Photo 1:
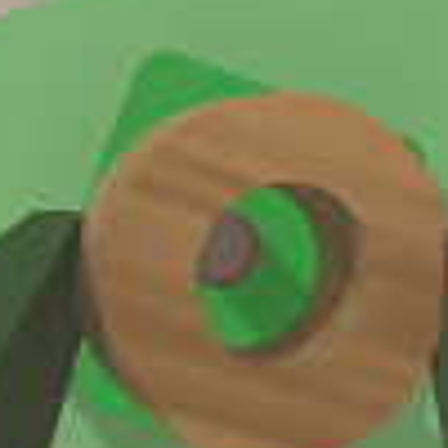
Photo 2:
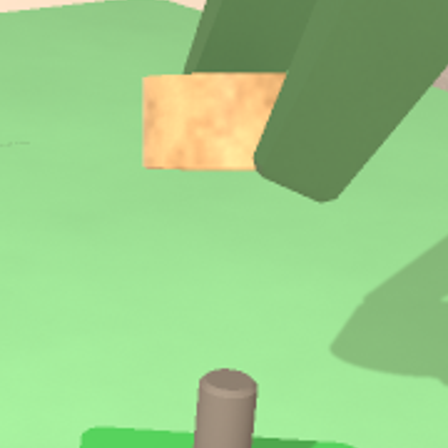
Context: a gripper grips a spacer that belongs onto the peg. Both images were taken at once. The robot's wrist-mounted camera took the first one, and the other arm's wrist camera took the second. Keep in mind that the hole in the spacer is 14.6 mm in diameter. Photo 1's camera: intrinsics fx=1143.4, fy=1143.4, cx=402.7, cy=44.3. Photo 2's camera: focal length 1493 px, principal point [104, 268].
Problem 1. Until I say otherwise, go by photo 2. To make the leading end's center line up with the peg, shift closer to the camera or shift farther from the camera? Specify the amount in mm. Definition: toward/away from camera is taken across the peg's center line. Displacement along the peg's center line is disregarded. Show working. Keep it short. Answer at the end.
Leading end at [243, 168], peg at [229, 379]
Gap along the axis ≈ 32.6 mm
Pushed straight on, it lands at [224, 370]
Its miss has a component of 8.6 px farther from the camera
Scale that way ≈ 2.93 px/mm
Offset = 8.6 / 2.93 = 2.9 mm
So: closer, 2.9 mm

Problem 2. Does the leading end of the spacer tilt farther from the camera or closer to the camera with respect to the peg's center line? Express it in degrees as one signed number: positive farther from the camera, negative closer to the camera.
-17

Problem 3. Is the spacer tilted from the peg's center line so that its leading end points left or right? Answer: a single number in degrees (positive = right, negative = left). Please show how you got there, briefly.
Leading end at [243, 168]
10 mm back along its center line: [244, 98]
If it were straight, that would be at [250, 101]
The difference has a component of 6.2 px left
At about 7.03 px/mm, that's 6.2 / 7.03 = 0.9 mm
Its rear end leans asin(0.9 / 10) = 5° that way, so its leading end points right
So: 5
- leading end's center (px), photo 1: [239, 263]
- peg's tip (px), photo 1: [219, 249]
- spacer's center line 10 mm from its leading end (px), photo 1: [275, 272]
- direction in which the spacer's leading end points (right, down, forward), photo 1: [-0.42, 0.10, 0.90]
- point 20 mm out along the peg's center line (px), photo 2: [241, 256]
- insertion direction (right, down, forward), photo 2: [-0.06, 0.92, 0.39]
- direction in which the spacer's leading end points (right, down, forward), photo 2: [0.00, 1.00, 0.09]
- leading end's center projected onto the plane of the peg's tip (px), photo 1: [245, 253]

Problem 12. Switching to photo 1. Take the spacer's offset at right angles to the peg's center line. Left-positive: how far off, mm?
-3.0 mm

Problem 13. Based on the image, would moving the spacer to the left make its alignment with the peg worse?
No
